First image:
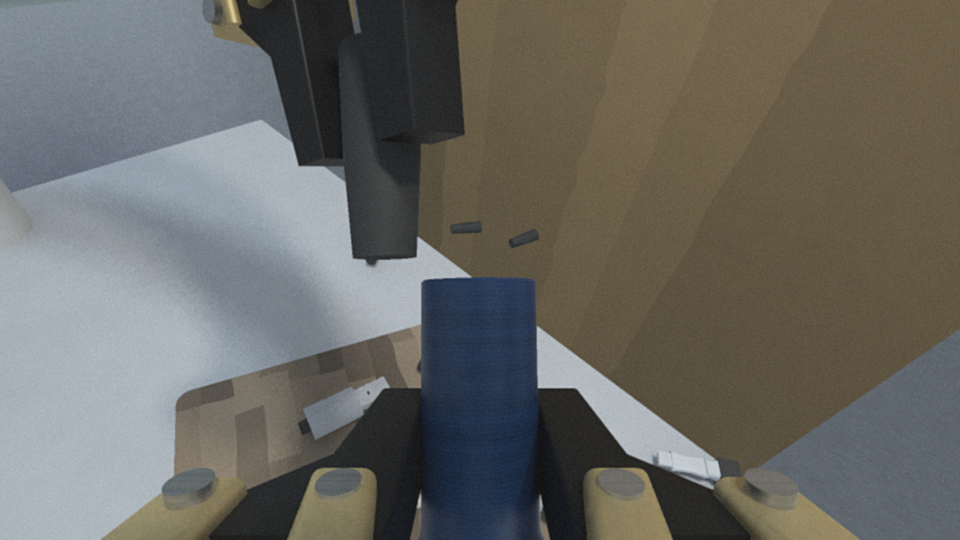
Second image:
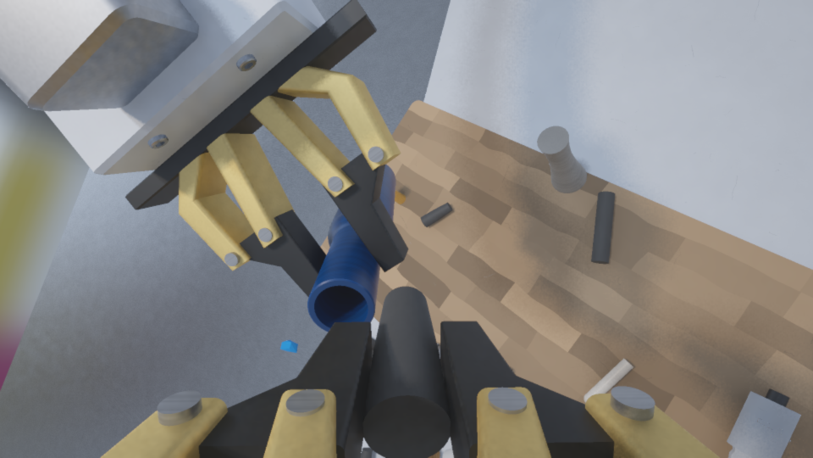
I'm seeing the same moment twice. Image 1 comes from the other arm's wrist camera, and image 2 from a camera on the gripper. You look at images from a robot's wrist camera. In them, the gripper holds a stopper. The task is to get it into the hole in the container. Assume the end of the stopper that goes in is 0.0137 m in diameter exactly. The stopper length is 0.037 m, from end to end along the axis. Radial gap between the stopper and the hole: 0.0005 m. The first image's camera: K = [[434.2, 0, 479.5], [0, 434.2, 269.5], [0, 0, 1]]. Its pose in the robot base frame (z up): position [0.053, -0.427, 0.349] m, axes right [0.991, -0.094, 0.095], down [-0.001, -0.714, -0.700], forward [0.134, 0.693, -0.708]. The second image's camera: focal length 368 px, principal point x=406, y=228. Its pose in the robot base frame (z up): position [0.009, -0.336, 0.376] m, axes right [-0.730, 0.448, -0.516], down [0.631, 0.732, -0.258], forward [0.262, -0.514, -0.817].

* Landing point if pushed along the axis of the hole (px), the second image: x=405, y=295
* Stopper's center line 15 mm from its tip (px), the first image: x=383, y=174
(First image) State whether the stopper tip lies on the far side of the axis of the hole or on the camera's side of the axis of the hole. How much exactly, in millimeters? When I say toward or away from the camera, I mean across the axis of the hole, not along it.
Far side, 9 mm
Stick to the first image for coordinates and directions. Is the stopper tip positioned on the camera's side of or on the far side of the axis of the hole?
Far side
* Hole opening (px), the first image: x=478, y=280
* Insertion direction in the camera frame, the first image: [0.01, 1.00, -0.07]
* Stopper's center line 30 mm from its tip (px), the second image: x=406, y=397
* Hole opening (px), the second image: x=341, y=308
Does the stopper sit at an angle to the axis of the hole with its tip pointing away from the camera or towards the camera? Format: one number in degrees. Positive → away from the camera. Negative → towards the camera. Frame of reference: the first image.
1
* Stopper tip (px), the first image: x=385, y=257
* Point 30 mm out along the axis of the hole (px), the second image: x=317, y=398
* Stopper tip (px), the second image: x=405, y=305
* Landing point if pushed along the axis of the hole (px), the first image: x=385, y=282
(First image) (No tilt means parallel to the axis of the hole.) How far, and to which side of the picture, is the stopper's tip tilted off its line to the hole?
2° to the right
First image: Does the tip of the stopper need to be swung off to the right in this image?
No.
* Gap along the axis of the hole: 4 mm
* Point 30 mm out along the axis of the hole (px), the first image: x=476, y=100
